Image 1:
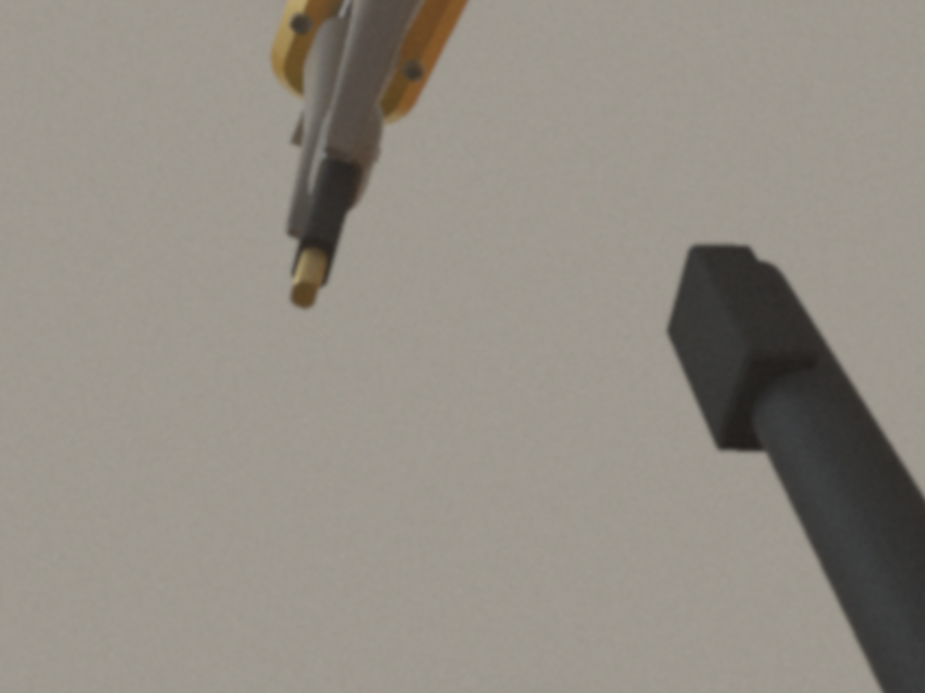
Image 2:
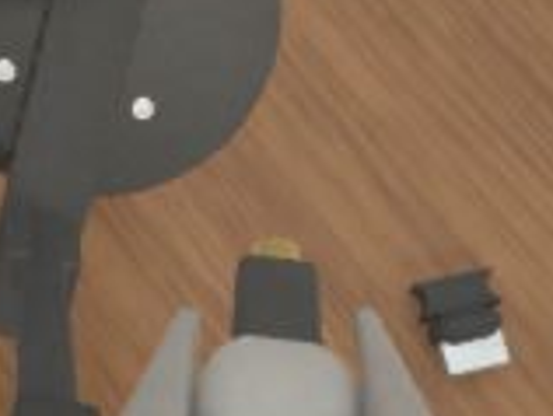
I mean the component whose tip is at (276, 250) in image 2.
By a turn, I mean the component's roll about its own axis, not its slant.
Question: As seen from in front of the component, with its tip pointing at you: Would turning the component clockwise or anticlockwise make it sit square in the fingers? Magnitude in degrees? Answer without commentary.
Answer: Clockwise, 8°

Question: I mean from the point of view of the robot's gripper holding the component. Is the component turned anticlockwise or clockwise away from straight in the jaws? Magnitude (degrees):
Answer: Clockwise, 8°

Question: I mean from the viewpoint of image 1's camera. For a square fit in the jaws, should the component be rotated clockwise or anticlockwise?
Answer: Clockwise

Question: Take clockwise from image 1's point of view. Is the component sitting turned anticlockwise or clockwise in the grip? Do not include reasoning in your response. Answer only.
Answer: Anticlockwise
